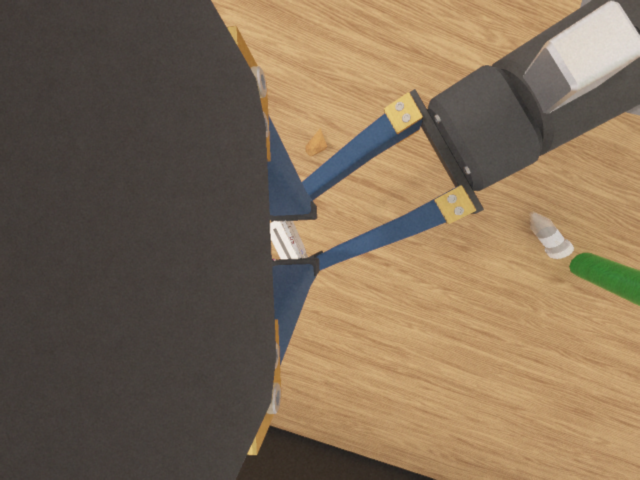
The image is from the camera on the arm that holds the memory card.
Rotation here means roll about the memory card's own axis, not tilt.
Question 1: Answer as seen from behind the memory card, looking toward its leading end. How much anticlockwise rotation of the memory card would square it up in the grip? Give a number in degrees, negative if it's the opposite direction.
-21
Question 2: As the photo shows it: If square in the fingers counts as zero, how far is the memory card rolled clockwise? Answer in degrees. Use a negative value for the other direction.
-21
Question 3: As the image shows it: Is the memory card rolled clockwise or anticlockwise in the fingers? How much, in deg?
Anticlockwise, 21 degrees
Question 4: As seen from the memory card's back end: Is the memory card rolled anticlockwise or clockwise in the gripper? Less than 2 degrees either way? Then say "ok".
Anticlockwise
